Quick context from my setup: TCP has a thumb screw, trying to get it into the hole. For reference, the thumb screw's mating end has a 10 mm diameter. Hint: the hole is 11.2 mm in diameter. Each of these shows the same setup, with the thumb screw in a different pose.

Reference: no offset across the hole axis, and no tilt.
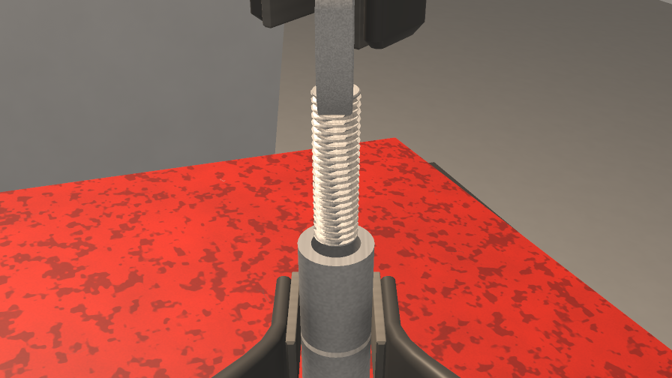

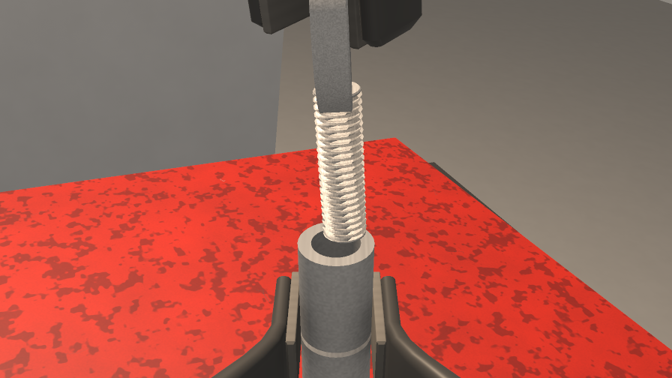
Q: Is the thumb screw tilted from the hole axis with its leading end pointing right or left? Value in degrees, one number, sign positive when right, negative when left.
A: 3
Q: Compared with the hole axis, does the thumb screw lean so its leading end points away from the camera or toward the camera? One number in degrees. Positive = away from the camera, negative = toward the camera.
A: -1
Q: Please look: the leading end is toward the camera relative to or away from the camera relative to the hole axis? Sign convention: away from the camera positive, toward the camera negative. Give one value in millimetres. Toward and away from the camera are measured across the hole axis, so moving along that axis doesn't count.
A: 2

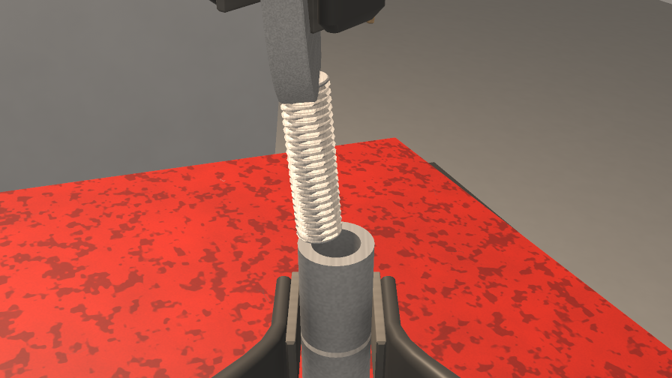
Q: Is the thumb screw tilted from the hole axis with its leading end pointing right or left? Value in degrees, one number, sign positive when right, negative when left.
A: 4
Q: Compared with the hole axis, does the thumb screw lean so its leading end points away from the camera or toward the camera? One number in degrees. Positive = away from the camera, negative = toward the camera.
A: -1
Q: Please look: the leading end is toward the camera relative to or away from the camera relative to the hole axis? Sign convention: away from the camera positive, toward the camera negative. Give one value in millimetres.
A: -4

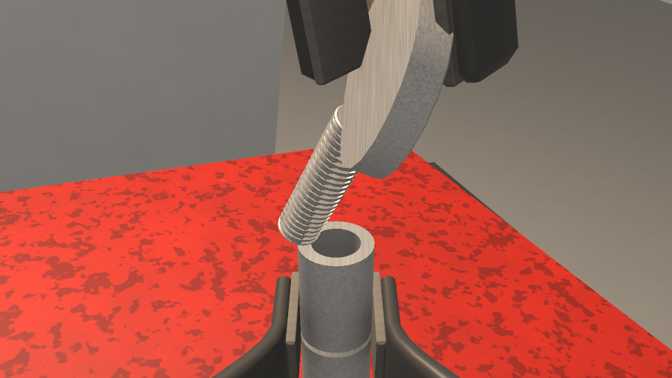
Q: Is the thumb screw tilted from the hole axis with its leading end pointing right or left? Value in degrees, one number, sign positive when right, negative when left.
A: -21
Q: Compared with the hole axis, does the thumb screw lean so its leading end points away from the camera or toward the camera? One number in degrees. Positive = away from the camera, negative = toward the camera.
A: 17
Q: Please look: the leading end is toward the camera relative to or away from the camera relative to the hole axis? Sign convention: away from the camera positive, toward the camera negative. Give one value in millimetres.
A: 3

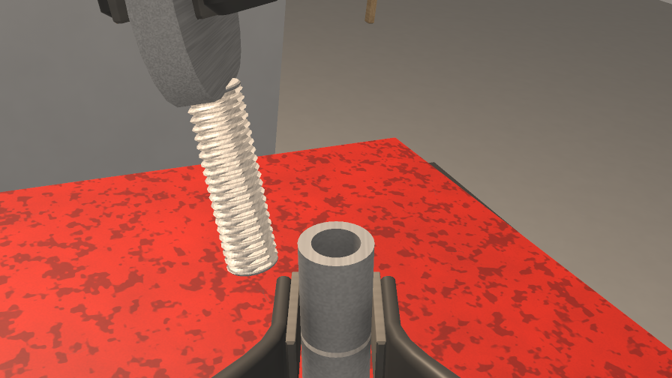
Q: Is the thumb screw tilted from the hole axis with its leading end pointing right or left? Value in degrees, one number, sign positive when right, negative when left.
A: 8
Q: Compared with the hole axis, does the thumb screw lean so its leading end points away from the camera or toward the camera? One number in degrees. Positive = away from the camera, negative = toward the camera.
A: -9
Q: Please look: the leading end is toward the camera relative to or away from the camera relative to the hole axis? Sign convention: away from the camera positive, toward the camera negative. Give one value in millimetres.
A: -20

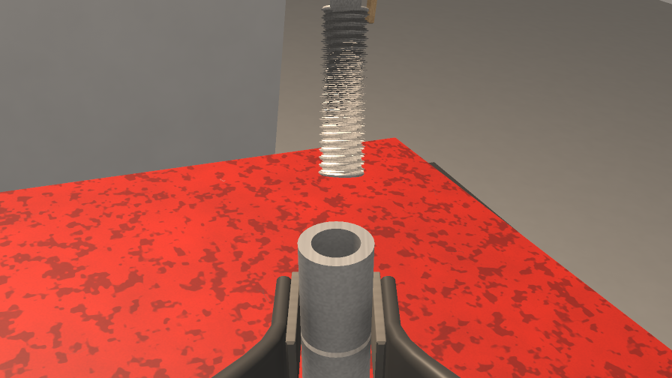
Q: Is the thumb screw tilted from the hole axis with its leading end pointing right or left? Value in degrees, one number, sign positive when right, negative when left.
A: -1
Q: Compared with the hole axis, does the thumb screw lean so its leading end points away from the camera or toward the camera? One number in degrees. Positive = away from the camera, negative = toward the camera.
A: -22
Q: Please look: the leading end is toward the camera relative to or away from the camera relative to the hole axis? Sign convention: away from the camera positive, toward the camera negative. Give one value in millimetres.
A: 2

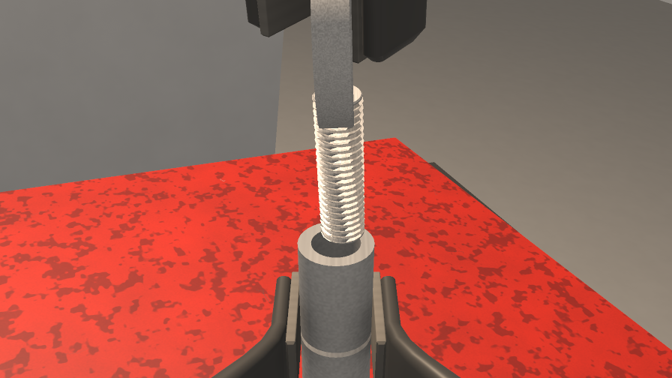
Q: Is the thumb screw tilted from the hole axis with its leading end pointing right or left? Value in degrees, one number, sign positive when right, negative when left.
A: 2
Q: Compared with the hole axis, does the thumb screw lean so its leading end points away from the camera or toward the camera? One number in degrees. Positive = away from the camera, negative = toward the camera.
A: 6
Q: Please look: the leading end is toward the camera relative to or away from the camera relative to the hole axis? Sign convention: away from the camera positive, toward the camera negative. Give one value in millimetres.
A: 2

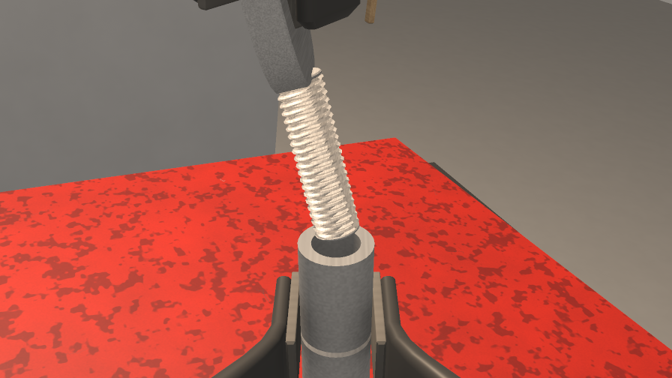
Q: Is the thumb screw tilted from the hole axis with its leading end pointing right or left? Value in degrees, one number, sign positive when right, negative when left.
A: 13
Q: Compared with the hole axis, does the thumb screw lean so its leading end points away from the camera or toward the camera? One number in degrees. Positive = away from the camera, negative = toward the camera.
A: -8
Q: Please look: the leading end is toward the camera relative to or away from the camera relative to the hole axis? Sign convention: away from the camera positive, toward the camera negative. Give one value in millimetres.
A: -4
